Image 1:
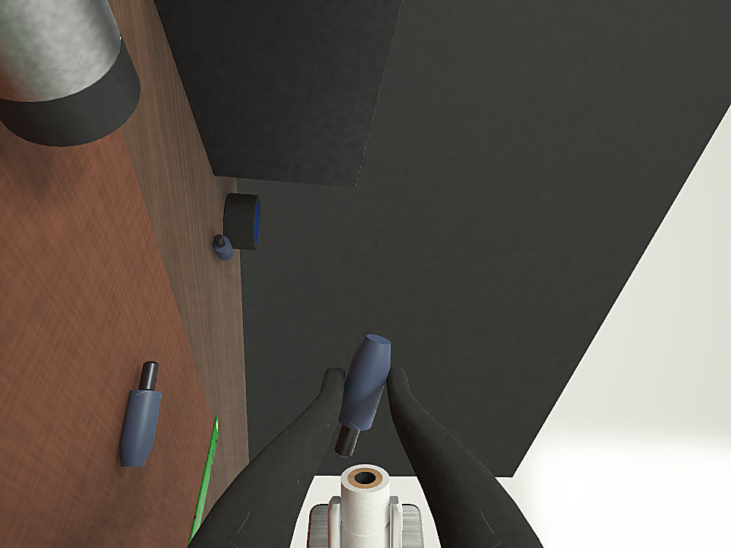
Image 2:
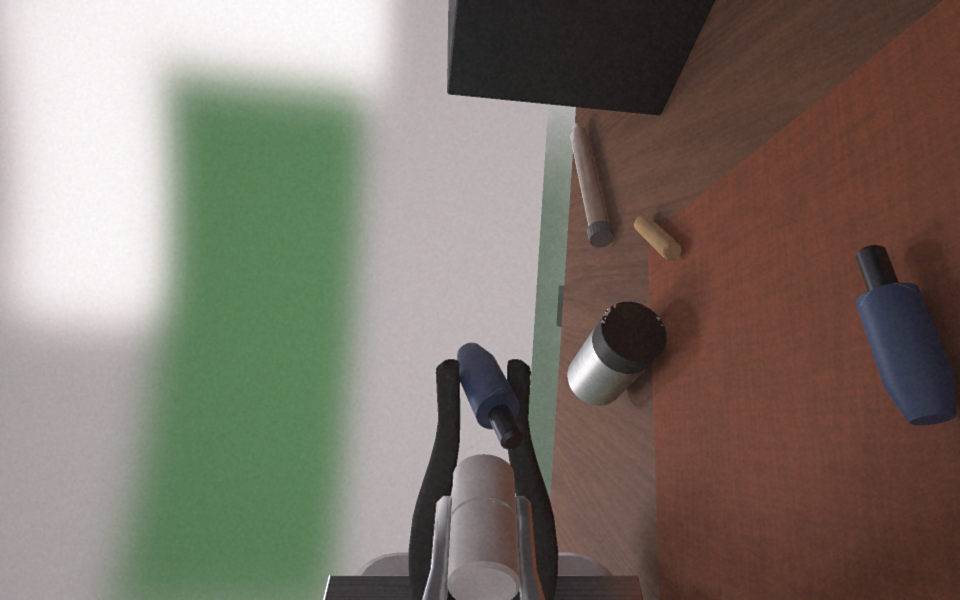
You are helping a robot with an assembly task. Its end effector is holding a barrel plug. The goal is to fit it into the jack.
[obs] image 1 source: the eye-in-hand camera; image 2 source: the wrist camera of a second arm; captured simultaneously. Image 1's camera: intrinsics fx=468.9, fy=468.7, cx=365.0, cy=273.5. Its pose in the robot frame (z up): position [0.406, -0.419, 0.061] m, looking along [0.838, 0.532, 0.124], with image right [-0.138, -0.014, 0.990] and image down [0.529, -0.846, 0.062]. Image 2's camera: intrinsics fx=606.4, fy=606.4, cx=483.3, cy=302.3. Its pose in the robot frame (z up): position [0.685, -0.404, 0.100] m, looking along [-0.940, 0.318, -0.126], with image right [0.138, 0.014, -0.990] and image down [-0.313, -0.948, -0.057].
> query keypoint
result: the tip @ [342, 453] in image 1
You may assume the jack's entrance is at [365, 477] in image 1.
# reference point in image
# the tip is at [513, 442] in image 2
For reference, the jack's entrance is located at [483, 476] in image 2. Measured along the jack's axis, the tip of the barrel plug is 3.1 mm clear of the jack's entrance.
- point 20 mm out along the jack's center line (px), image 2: [483, 417]
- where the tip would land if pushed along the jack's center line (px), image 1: [342, 463]
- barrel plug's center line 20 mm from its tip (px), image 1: [362, 391]
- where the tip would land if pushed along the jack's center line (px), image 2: [513, 452]
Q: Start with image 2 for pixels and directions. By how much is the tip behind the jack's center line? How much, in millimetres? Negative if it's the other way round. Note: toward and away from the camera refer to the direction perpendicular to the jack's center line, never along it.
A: -7
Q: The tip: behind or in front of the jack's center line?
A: in front
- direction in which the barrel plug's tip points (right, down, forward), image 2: [0.29, 0.48, -0.83]
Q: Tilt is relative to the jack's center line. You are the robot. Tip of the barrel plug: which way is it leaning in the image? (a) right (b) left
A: a
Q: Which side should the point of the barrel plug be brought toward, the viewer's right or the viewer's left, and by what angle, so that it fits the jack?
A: The viewer's left, 17°
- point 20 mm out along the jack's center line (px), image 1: [365, 410]
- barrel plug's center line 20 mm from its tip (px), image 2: [487, 388]
